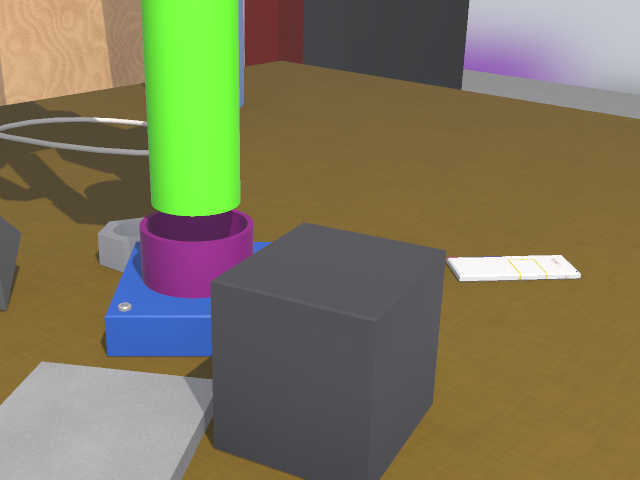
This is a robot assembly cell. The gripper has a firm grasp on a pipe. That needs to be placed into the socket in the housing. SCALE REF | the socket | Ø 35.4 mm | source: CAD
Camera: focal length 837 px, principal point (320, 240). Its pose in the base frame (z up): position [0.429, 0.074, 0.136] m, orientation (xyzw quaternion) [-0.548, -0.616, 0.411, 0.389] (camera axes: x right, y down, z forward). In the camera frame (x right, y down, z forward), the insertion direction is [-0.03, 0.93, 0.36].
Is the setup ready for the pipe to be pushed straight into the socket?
Yes. It's lined up and straight, so guide it straight in.

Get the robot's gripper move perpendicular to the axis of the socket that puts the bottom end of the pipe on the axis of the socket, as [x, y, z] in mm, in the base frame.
[0.8, 0.3, 0.0]

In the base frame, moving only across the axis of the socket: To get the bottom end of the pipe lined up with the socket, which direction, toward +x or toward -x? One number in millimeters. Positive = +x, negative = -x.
0.8

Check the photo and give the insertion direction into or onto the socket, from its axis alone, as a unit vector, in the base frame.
[0.00, 0.00, -1.00]

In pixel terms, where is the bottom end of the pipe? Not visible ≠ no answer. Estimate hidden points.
(196, 201)

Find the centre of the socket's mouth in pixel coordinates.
(197, 223)

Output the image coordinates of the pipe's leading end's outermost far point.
(195, 188)

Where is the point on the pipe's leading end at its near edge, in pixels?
(196, 216)

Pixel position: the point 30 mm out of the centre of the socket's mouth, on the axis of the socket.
(194, 139)

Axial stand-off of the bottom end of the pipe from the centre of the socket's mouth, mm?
7.8 mm

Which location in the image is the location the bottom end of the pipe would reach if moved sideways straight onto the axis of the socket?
(196, 202)

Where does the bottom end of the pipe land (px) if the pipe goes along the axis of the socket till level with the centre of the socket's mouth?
(196, 222)

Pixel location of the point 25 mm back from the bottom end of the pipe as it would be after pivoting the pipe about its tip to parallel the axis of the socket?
(194, 130)
